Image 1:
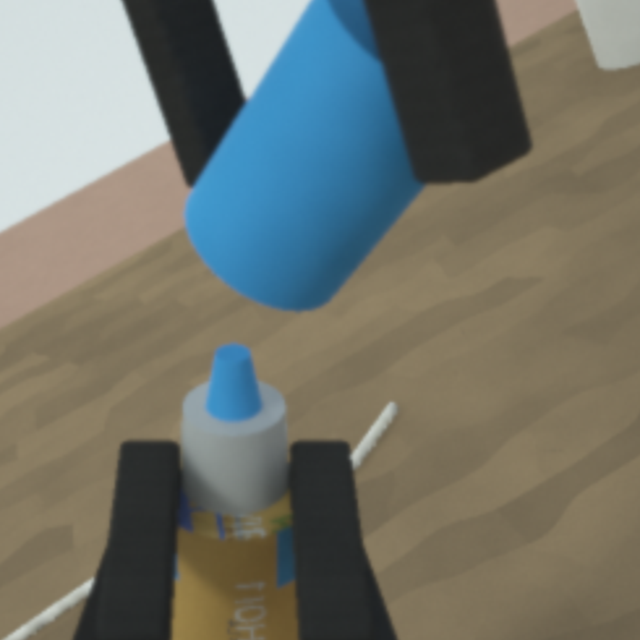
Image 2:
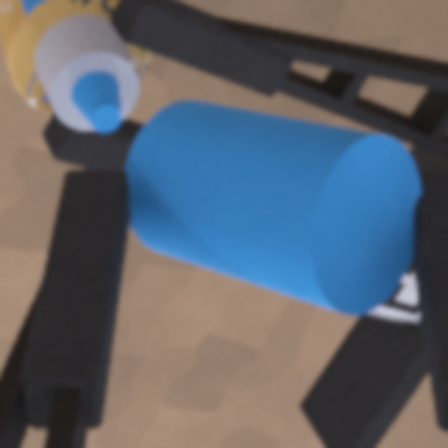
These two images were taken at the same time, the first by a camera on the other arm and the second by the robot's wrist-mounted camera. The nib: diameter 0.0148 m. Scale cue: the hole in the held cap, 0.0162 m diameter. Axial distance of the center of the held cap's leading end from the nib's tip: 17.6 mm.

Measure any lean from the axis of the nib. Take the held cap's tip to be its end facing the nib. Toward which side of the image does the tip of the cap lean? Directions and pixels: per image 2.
Left
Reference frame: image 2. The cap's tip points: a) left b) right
a
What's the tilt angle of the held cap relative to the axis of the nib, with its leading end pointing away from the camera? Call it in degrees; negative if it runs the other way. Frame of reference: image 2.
+5
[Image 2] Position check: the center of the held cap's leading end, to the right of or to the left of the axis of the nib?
right
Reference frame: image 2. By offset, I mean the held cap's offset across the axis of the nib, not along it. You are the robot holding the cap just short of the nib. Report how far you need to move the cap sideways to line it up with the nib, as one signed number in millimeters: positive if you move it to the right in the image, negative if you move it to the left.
-6.1 mm
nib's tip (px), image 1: (232, 352)
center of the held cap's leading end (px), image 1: (263, 243)
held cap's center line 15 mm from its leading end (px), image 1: (331, 149)
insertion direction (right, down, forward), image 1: [0.02, 0.89, 0.46]
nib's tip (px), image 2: (106, 118)
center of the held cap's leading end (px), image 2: (180, 175)
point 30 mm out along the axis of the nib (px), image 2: (156, 245)
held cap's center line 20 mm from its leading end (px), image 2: (296, 205)
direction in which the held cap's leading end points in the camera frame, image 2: [-0.72, -0.05, 0.70]
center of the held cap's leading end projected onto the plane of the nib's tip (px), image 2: (149, 109)
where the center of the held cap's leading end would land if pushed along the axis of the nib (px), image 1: (264, 374)
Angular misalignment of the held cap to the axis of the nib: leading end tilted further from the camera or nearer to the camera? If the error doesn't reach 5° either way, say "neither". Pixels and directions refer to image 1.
further
